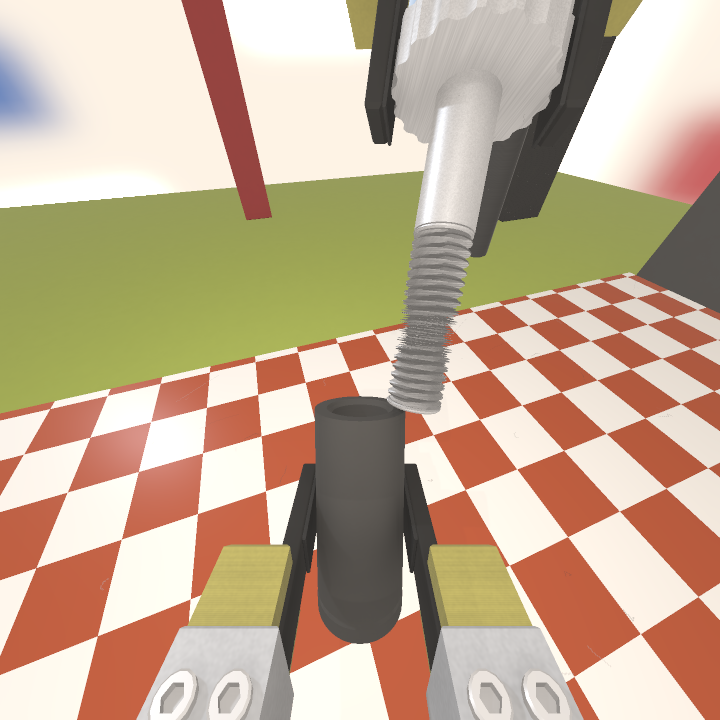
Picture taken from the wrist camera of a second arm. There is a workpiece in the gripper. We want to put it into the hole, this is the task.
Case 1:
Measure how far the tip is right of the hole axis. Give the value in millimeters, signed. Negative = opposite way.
16
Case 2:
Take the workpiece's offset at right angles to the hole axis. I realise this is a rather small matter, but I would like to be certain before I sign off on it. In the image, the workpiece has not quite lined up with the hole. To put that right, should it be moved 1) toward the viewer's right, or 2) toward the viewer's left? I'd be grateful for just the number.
2
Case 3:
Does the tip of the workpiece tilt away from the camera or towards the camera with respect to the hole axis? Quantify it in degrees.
1.7° away
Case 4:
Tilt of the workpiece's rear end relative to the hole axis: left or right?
right
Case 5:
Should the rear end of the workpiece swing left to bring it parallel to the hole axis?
yes
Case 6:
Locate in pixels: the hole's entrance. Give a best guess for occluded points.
[360, 406]
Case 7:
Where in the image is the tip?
[412, 405]
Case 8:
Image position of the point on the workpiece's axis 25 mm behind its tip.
[428, 318]
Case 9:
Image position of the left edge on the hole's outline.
[332, 405]
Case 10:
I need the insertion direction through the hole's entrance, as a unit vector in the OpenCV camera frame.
[0.00, 1.00, 0.10]
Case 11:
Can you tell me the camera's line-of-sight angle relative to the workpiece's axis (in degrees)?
74.4
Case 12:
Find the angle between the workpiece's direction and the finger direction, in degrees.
0.0
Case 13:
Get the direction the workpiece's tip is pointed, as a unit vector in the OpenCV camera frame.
[-0.14, 0.98, 0.14]
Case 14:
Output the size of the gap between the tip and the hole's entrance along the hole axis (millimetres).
1
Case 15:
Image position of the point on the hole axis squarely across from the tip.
[360, 402]
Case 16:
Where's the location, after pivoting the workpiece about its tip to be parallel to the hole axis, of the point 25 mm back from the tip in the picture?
[414, 318]
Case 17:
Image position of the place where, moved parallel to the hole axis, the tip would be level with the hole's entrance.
[412, 409]
